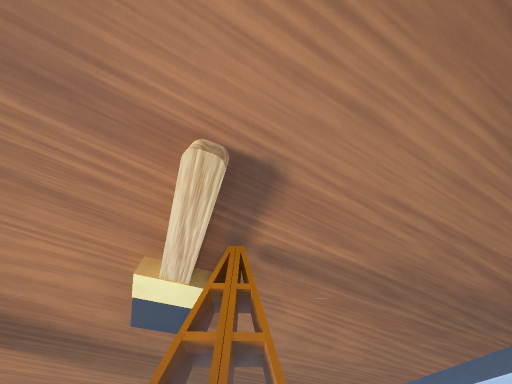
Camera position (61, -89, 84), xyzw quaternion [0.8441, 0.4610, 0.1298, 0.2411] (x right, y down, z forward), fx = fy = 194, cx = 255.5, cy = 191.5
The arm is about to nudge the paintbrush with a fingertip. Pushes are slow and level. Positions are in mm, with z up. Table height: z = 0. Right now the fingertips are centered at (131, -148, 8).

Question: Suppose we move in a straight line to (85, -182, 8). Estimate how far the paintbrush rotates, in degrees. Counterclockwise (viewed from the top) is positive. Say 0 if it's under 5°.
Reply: 30
